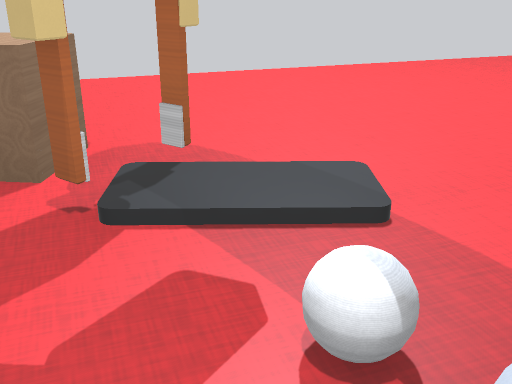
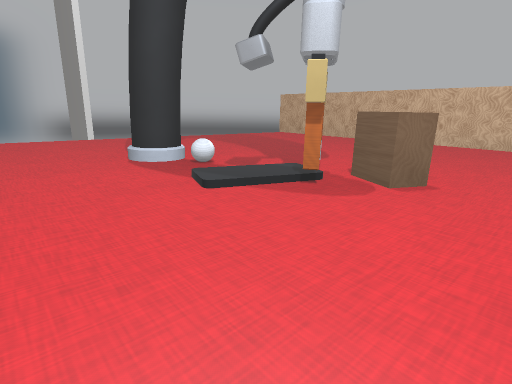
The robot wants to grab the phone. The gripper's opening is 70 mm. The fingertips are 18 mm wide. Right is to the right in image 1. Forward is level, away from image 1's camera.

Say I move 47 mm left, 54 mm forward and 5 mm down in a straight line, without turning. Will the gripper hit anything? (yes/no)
yes
